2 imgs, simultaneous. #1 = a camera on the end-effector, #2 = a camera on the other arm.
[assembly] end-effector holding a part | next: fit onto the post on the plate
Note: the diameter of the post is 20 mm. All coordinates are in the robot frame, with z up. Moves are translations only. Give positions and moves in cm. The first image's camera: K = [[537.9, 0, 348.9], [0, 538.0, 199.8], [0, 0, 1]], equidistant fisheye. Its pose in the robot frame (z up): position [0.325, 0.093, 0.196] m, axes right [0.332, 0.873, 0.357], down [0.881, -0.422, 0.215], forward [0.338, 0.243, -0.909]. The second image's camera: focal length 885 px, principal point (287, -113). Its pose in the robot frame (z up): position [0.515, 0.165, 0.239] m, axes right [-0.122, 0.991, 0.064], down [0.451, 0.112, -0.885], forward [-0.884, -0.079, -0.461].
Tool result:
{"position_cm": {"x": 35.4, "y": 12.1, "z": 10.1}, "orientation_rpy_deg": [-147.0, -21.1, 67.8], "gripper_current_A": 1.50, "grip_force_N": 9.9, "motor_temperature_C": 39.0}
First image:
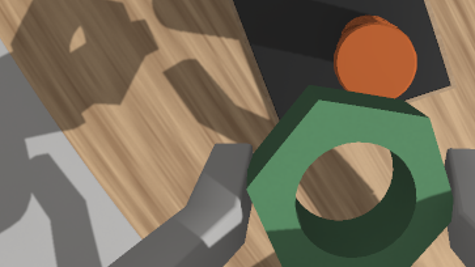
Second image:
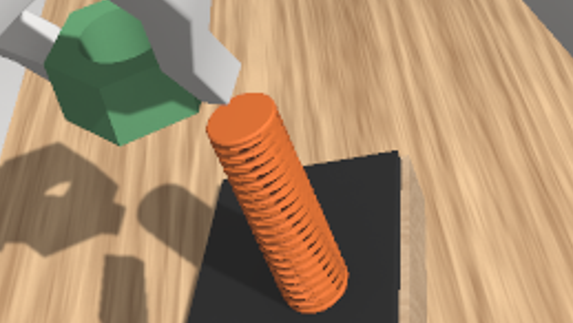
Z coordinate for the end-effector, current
10.1
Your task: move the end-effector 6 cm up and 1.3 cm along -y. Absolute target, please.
{"x": 35.4, "y": 10.8, "z": 16.1}
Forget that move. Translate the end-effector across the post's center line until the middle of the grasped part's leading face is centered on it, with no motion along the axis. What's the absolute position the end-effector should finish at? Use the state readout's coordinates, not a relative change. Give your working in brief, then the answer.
Now at {"x": 35.4, "y": 12.1, "z": 10.1}
Move by {"x": -1.5, "y": 1.2, "z": 0.5}
x: 35.4 - 1.5 = 33.9
y: 12.1 + 1.2 = 13.3
z: 10.1 + 0.5 = 10.6
So: {"x": 33.9, "y": 13.3, "z": 10.6}
